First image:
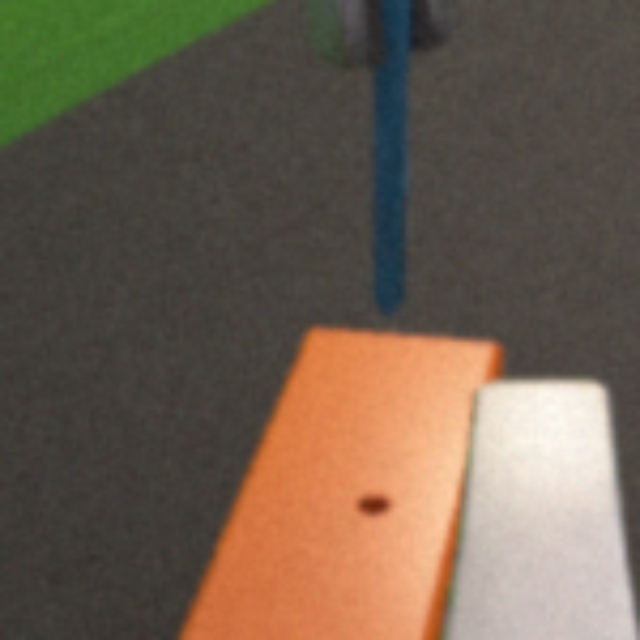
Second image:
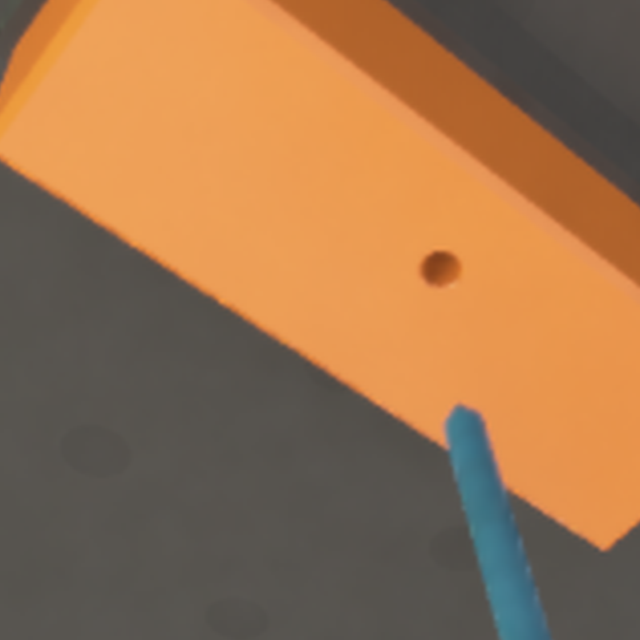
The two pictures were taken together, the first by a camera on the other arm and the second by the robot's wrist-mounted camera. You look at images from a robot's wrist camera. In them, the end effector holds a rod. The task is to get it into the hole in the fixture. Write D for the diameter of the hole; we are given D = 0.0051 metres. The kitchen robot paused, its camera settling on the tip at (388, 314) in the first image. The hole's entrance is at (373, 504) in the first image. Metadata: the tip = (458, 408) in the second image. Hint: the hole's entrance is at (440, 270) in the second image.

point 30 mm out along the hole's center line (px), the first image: (370, 336)
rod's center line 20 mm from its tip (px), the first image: (389, 198)
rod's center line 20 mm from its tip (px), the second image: (496, 537)
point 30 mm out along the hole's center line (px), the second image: (454, 413)
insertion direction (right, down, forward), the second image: [-0.07, -0.67, 0.74]
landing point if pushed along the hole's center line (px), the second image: (443, 250)
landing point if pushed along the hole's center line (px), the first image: (390, 500)
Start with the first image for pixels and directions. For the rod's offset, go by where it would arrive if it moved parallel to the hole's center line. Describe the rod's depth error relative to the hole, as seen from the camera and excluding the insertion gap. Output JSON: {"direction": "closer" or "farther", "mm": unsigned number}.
{"direction": "farther", "mm": 1.1}
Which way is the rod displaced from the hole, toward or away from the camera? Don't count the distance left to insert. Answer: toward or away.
away
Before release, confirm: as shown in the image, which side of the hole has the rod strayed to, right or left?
Right
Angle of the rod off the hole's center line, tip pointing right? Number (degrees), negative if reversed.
-1
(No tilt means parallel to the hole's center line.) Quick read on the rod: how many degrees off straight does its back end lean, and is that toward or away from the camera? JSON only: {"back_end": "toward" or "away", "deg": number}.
{"back_end": "toward", "deg": 8}
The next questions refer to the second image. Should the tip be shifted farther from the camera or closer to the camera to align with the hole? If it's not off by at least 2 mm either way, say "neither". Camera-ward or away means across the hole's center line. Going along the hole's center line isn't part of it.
farther
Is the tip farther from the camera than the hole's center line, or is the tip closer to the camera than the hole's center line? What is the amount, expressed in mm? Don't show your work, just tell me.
2.8 mm closer
